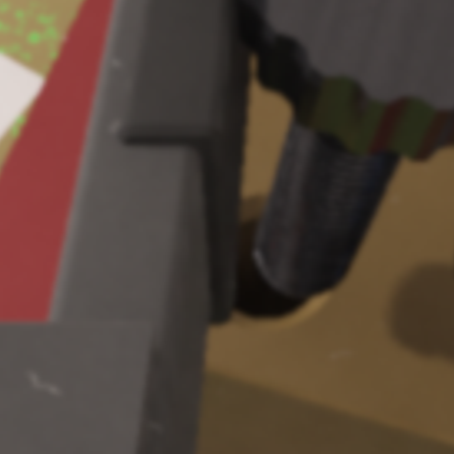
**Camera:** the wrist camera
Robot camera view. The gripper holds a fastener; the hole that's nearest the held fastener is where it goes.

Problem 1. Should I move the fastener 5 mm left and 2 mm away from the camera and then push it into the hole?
Not yet. Swing the fastener's top 8 deg left and 6 deg away from the camera, pivoting on its tip. Then make that move, and push it straight in.
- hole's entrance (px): (267, 259)
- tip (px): (304, 250)
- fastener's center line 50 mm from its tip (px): (372, 68)
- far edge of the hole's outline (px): (263, 208)
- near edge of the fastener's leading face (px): (307, 298)
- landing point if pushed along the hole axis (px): (305, 274)
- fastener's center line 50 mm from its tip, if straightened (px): (291, 21)
